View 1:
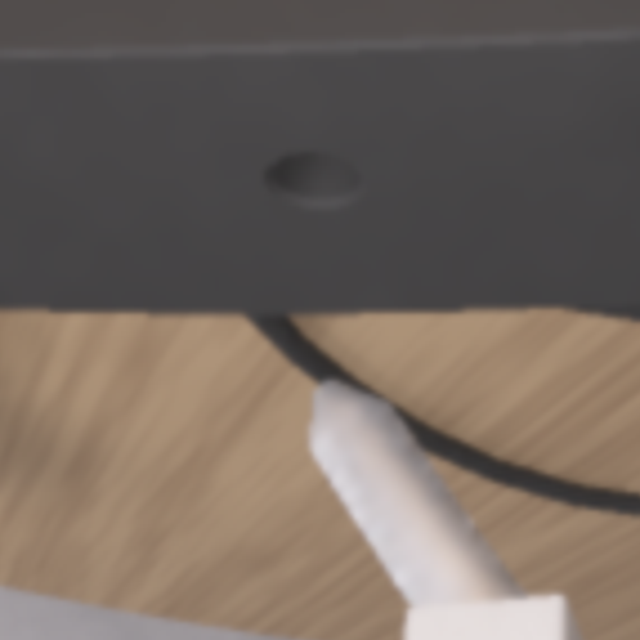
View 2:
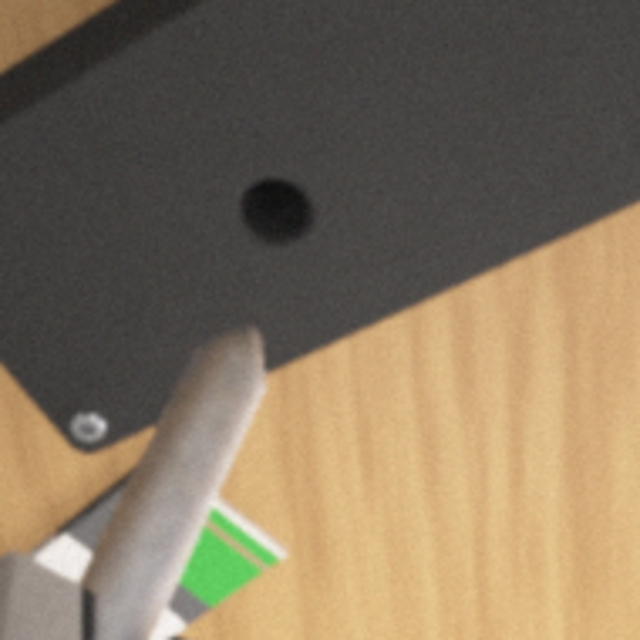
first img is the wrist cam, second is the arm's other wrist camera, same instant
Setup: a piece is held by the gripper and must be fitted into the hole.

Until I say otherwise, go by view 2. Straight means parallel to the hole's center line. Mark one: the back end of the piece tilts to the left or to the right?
left

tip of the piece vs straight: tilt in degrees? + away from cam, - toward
-25°

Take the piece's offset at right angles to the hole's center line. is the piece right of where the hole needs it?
no

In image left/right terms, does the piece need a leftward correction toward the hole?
No

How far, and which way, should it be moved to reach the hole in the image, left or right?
2.2 mm right
